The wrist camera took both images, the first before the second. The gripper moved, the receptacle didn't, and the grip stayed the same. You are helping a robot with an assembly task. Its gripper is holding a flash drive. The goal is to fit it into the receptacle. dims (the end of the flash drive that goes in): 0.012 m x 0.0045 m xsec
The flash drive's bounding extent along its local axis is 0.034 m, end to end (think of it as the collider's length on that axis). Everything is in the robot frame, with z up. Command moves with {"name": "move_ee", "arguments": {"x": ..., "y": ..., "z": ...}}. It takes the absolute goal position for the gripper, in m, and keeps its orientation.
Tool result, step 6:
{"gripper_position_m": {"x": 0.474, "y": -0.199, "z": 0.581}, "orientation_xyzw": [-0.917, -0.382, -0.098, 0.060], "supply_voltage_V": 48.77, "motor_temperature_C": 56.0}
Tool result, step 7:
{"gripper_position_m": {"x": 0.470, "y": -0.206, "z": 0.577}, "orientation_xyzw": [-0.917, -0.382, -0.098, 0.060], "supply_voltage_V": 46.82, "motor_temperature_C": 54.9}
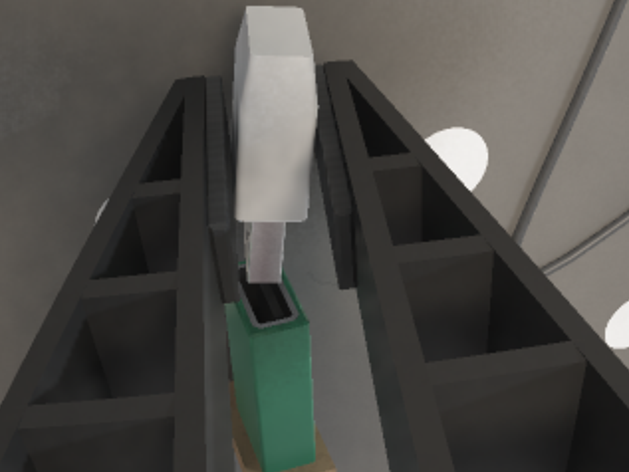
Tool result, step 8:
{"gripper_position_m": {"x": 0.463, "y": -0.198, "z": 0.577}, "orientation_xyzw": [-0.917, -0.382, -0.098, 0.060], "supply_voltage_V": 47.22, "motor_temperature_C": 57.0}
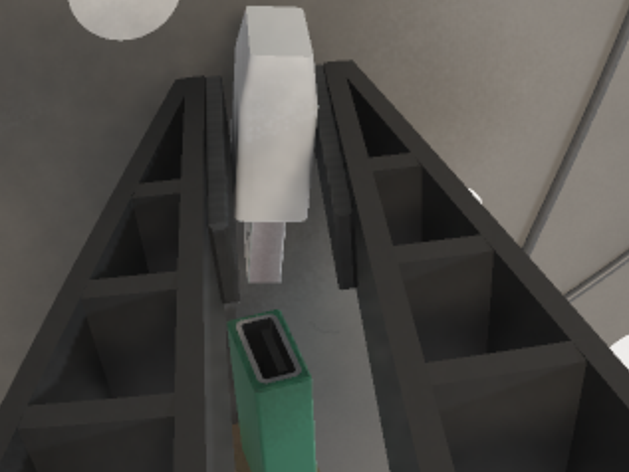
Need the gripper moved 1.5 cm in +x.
{"name": "move_ee", "arguments": {"x": 0.478, "y": -0.198, "z": 0.577}}

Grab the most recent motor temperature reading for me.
57.0 C

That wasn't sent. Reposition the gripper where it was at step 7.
{"name": "move_ee", "arguments": {"x": 0.470, "y": -0.206, "z": 0.577}}
